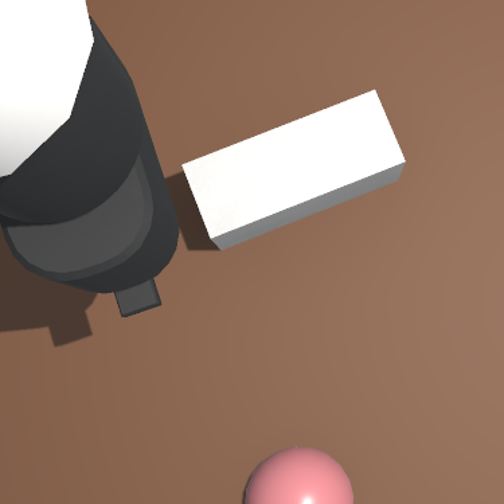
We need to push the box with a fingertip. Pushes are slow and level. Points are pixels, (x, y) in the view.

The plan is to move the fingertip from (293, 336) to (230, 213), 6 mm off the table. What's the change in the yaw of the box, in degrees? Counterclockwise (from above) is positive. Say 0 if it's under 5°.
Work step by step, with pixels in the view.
In the view, it goes mostly up.
The center of mass is at (295, 173). Projected to the push's height, it's at (296, 179).
The push's line passes left of the center of mass.
Pushing up, left of the center of mass, turns it clockwise.
Answer: -23
